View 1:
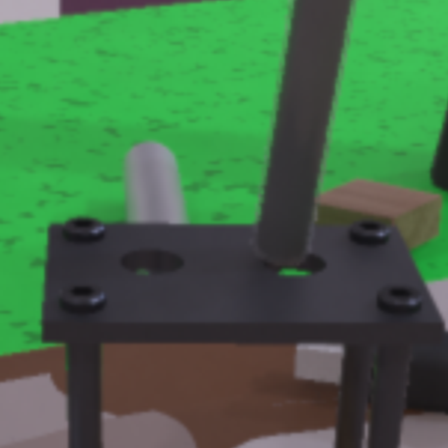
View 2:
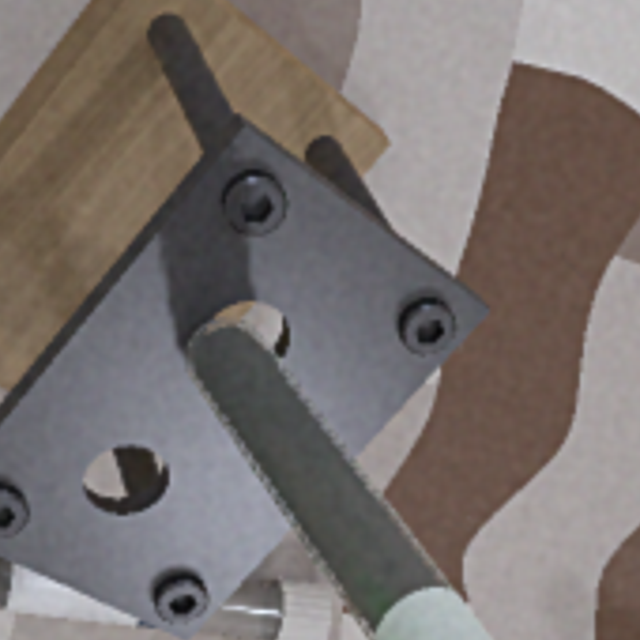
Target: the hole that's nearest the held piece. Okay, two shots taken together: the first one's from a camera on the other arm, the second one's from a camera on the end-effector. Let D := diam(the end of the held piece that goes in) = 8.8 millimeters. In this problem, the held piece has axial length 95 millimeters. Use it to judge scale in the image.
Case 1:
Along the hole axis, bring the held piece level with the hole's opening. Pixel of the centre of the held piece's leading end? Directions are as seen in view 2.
[220, 346]

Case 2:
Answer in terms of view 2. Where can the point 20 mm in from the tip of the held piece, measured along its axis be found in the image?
[297, 456]

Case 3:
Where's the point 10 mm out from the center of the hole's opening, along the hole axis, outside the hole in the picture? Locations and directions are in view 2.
[269, 391]

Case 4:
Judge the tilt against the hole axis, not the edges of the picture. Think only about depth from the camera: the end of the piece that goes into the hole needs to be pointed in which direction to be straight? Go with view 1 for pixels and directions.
Toward the camera

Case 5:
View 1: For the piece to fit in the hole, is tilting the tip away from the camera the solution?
No

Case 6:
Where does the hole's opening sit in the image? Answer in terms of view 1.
[294, 262]

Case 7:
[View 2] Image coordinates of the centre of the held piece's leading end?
[221, 350]

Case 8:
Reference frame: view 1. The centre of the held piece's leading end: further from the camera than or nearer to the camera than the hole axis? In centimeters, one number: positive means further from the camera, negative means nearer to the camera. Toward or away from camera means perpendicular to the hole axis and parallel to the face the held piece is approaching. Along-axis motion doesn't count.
0.2

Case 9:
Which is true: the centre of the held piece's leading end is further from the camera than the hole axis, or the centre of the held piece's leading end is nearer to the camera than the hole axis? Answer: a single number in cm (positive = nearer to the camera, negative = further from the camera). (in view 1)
-0.2

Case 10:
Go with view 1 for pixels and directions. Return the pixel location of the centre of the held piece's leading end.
[279, 252]

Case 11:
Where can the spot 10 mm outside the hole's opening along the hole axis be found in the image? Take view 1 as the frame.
[299, 197]

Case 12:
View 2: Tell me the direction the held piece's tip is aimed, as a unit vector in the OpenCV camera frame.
[-0.49, -0.63, 0.60]

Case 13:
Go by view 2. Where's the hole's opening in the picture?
[247, 341]

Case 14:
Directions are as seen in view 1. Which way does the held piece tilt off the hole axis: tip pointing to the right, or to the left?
left

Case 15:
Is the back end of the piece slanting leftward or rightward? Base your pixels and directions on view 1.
It slants rightward.

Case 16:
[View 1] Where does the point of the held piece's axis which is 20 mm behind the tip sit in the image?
[301, 126]

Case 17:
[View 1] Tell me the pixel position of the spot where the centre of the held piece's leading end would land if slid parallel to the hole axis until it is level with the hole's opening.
[279, 257]

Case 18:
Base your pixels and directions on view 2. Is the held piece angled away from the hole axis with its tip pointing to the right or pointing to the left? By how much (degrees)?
8° left

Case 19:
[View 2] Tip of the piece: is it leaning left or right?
Left.

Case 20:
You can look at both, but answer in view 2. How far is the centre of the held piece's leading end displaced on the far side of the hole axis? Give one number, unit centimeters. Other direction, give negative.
-0.1

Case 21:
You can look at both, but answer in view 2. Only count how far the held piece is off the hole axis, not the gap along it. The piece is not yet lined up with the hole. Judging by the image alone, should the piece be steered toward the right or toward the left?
Toward the right

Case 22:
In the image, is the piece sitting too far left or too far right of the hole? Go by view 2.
Left
